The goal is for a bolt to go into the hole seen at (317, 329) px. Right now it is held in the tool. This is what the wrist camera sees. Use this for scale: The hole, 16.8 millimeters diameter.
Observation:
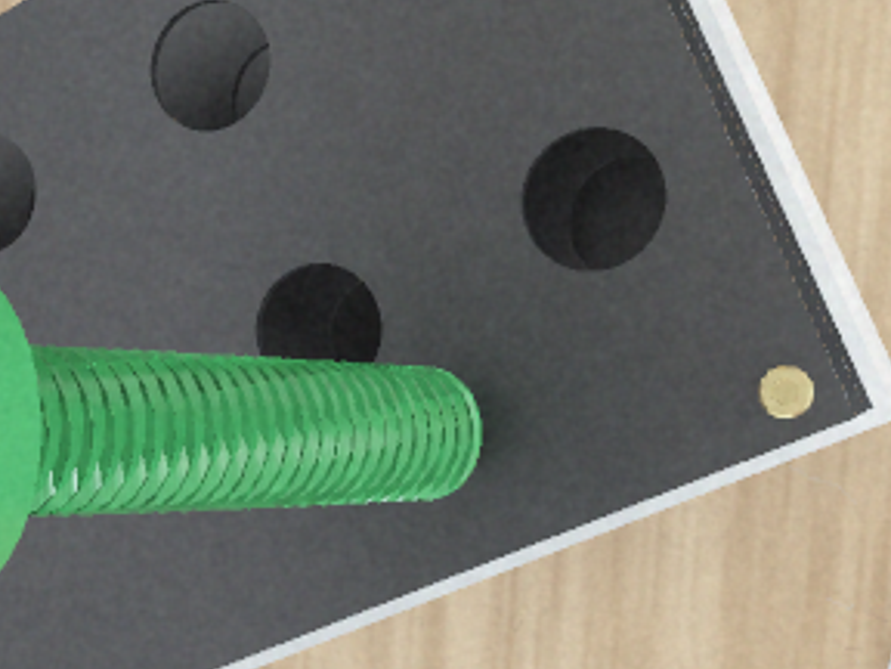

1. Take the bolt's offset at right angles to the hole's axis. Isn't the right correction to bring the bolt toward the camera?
No

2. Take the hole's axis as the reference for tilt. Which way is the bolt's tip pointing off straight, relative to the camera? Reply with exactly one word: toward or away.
toward

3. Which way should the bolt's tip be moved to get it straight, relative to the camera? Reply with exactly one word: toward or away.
away

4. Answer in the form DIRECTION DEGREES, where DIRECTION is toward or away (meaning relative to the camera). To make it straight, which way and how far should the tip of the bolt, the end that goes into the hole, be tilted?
away 21

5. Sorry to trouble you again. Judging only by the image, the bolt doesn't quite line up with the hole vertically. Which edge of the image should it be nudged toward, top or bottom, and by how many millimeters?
Top, 13 mm

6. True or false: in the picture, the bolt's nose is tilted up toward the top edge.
False

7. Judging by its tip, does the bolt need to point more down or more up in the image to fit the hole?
up

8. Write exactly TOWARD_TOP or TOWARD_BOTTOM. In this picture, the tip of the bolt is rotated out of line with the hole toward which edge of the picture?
TOWARD_BOTTOM
